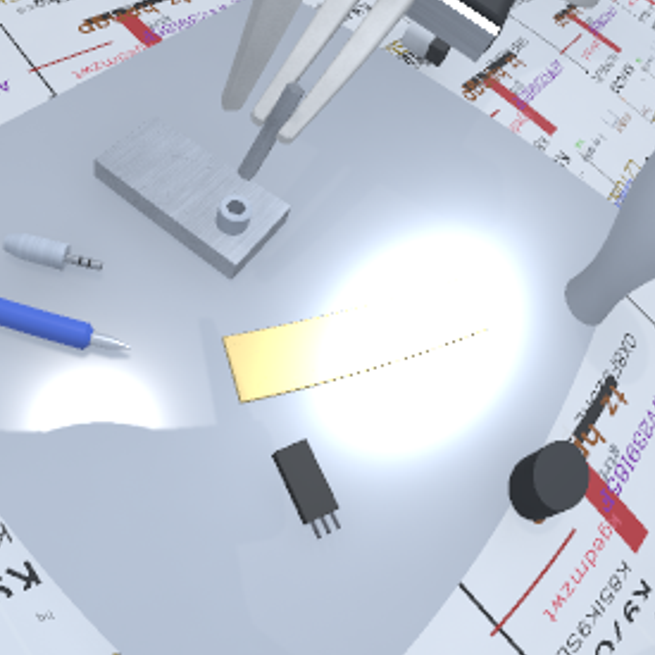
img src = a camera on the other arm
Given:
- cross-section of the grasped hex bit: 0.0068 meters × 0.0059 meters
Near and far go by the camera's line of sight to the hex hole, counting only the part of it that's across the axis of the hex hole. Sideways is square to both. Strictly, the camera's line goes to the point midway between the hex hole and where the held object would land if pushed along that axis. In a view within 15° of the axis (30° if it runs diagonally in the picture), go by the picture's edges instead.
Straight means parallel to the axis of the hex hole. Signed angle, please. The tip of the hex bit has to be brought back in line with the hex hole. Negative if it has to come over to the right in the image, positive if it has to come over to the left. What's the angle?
-13.1°
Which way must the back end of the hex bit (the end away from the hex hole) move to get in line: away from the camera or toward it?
Toward it
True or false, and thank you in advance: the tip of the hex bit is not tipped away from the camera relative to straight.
True
